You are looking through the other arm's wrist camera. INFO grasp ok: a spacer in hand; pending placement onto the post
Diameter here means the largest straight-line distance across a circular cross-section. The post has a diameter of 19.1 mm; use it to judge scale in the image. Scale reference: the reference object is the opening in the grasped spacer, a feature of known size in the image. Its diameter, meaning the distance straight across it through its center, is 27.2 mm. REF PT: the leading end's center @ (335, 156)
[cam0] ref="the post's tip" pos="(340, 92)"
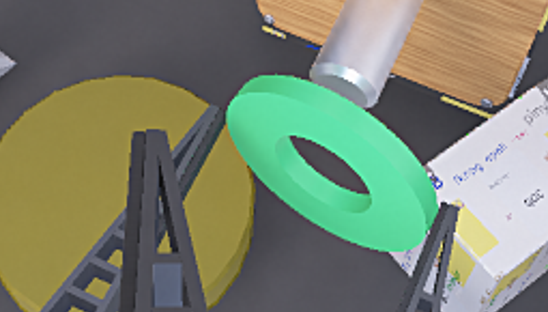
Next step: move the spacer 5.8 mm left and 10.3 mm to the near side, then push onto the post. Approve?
Not yet. That move goes the wrong way. Swing the spacer's back end 9° right, pivoting on its leading end. Shift the spacer 5.8 mm left and 10.3 mm to the far side. Then guide it straight on.

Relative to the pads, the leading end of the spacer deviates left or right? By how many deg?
Right, 9°

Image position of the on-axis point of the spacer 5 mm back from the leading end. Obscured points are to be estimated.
(324, 171)

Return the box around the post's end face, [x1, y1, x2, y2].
[313, 74, 367, 110]

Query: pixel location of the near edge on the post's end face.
(346, 79)

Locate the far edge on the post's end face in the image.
(334, 105)

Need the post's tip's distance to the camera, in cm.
27.7 cm

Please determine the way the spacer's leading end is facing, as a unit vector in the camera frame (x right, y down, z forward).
[0.57, -0.69, 0.44]

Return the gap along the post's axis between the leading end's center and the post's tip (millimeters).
22.5 mm

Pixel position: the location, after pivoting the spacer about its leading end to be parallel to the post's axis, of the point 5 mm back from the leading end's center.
(327, 173)

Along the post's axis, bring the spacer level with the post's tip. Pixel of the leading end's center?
(369, 84)
